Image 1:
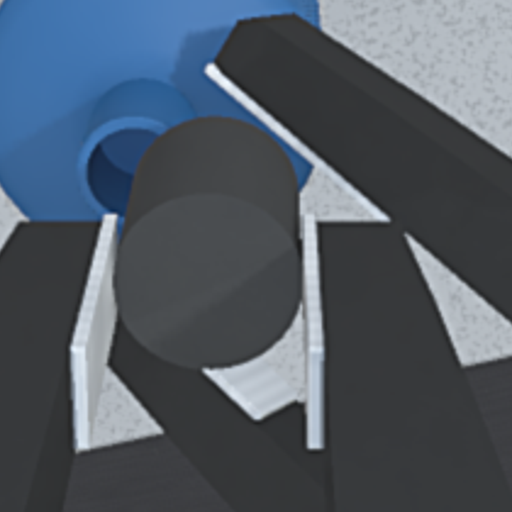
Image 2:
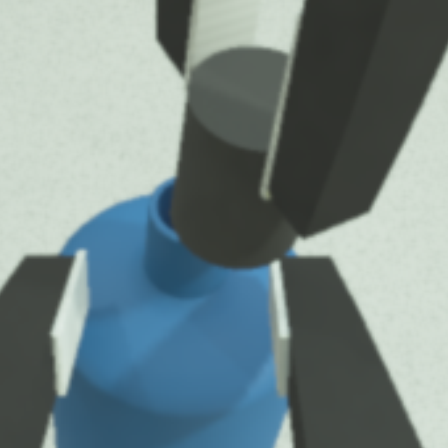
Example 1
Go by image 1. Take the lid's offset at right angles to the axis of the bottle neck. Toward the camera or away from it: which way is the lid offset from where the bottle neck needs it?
Toward
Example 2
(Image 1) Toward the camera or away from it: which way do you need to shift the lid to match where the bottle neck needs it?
Away
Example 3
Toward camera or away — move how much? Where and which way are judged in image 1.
2.0 mm away from the camera.
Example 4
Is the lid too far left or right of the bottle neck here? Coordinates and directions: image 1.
right
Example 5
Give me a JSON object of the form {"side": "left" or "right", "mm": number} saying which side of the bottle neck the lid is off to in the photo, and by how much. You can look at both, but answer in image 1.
{"side": "right", "mm": 8.3}
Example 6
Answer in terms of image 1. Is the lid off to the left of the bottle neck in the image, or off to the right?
It's off to the right.
